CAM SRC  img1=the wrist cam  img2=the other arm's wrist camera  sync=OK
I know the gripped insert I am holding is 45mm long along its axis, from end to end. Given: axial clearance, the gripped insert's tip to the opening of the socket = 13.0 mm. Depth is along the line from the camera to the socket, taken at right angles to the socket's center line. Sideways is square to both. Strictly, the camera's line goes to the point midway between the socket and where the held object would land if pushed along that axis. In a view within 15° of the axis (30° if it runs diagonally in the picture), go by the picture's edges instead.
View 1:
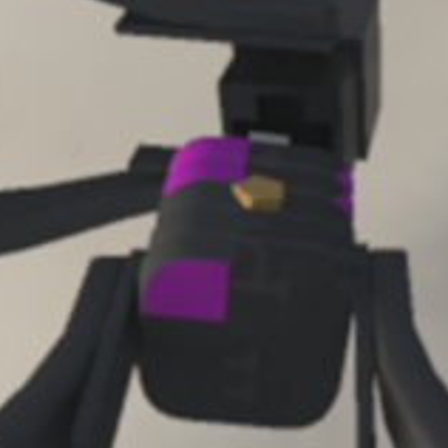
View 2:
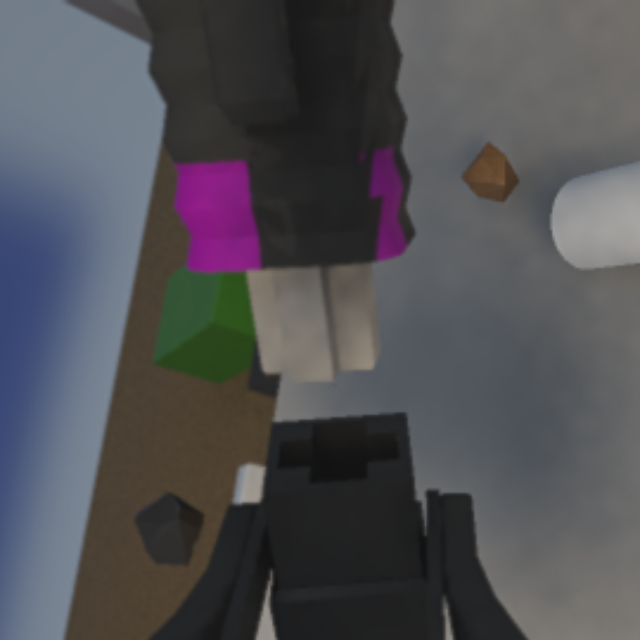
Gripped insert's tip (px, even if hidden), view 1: (265, 176)
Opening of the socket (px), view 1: (283, 142)
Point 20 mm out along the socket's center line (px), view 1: (258, 202)
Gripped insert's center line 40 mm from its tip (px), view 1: (245, 325)
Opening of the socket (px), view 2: (338, 450)
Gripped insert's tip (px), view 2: (323, 365)
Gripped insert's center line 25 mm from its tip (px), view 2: (295, 158)
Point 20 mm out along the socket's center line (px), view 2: (322, 312)
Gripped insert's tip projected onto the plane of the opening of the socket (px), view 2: (334, 451)
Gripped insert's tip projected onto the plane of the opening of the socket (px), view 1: (281, 138)
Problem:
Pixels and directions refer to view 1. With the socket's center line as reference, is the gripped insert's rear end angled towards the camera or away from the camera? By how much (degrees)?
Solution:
Towards, 4 deg
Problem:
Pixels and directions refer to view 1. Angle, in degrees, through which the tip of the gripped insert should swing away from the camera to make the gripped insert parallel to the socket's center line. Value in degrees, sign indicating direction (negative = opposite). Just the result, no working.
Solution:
-4
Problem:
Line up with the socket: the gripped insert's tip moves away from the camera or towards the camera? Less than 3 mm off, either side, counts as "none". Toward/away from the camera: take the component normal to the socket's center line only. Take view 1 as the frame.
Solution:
none
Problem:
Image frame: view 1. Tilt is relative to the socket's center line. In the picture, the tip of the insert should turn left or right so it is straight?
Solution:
right
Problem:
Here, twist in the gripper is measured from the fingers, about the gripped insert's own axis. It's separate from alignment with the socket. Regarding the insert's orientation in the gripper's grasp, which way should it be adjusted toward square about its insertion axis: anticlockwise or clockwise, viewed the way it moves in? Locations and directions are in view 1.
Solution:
Anticlockwise
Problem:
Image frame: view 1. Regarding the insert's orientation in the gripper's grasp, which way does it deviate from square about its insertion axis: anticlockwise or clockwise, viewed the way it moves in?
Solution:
Clockwise
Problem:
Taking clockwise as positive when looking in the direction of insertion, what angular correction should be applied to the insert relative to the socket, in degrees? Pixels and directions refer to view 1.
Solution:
-9°
